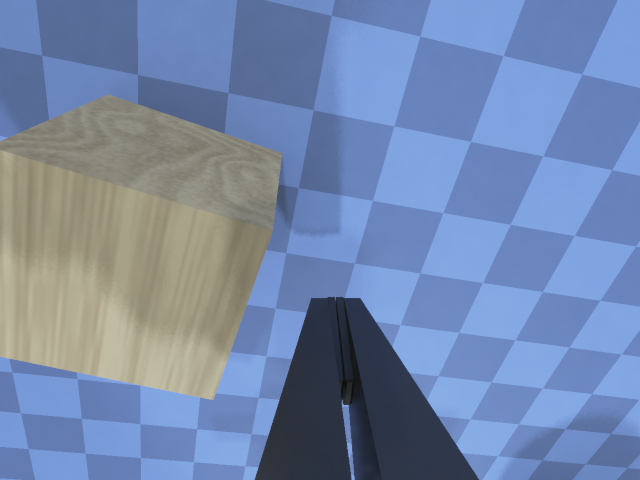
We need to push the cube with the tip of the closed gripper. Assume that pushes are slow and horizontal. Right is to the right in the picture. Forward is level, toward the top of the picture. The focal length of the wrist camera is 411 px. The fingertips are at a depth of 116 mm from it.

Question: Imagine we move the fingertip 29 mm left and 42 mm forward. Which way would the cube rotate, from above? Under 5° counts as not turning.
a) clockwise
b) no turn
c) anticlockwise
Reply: c

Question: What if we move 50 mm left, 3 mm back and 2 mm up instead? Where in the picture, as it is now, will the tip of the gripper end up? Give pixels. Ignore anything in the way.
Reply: [154, 325]

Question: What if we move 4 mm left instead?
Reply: [321, 308]

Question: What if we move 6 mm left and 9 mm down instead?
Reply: [311, 289]
